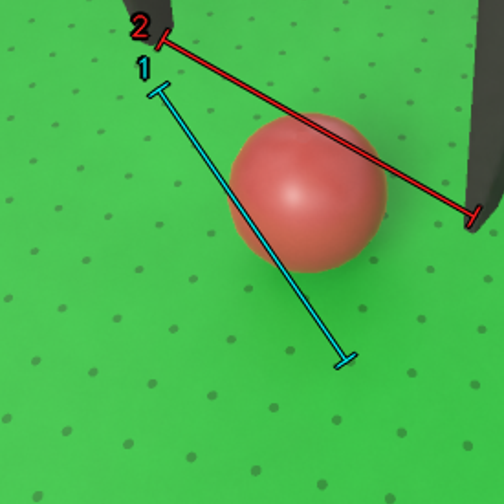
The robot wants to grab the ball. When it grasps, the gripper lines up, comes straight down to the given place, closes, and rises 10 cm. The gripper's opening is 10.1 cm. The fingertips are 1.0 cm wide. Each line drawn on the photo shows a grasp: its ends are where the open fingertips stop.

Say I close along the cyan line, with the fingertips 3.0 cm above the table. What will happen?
A finger catches its edge, and pushes it aside.
